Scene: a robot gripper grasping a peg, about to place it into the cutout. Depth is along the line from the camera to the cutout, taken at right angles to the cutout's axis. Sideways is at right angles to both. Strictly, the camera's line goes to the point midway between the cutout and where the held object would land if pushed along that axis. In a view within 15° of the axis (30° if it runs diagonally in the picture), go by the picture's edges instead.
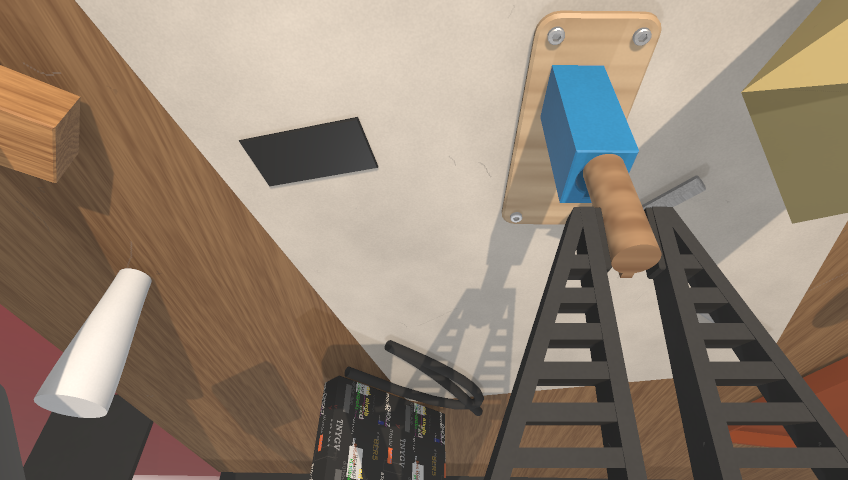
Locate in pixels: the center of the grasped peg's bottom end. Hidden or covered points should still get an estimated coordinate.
(603, 169)
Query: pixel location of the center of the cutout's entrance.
(597, 179)
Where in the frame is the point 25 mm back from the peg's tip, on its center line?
(632, 249)
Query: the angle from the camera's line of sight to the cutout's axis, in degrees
46 deg
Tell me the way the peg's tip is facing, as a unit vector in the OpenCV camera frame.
[0.00, -0.76, 0.65]
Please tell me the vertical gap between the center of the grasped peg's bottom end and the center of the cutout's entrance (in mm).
1.2 mm
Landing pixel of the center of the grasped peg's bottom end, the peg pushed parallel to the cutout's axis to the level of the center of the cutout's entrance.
(602, 166)
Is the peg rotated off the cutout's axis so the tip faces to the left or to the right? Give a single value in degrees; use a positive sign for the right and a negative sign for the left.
-1
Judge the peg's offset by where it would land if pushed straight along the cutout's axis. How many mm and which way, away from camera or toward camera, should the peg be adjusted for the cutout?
3.9 mm away from the camera.
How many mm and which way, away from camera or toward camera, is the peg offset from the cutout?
3.9 mm toward the camera.
